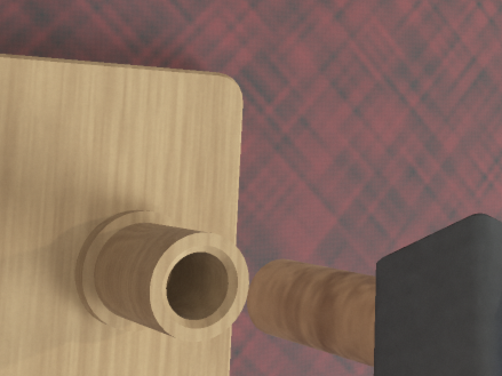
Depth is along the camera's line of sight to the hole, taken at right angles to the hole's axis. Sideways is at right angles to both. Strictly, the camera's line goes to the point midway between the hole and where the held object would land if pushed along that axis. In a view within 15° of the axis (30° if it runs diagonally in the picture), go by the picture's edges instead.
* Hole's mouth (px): [200, 286]
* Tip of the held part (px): [279, 296]
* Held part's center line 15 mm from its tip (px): [343, 312]
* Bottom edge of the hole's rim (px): [190, 320]
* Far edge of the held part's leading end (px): [309, 304]
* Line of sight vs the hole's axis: 26°
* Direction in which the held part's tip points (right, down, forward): [-0.64, 0.06, 0.76]
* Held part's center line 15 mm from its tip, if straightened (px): [339, 311]
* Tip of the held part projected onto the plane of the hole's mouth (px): [202, 277]
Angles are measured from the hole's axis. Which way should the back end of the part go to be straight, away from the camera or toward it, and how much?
Toward the camera, 3 degrees.
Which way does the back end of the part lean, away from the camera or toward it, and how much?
Away from the camera, 3 degrees.
